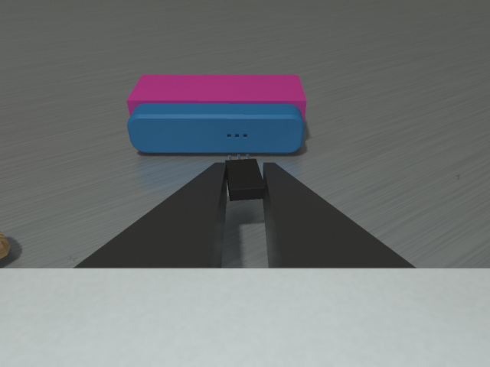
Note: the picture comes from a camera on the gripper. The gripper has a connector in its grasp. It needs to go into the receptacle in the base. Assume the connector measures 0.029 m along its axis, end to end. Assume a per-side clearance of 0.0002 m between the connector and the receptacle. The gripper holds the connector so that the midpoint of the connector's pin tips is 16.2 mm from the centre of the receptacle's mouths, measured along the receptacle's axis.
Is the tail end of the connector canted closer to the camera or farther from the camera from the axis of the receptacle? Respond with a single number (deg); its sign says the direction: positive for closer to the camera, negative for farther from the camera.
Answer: +8.7

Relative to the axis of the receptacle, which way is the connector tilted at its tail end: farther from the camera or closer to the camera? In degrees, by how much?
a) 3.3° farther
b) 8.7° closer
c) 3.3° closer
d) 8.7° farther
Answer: b

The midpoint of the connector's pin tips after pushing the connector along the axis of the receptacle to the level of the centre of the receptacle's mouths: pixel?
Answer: [239, 134]

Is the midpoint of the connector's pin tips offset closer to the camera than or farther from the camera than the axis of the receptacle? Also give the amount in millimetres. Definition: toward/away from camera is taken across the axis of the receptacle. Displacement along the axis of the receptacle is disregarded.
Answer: 0.7 mm closer

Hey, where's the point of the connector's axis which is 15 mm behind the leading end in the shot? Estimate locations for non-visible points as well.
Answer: [242, 173]

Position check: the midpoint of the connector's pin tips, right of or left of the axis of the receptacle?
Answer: right

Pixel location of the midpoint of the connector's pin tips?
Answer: [238, 155]

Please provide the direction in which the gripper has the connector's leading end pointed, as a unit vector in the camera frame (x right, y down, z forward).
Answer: [-0.11, -0.49, 0.86]

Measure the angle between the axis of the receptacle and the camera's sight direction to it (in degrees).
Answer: 30.5

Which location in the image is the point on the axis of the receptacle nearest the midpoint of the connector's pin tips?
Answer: [236, 157]
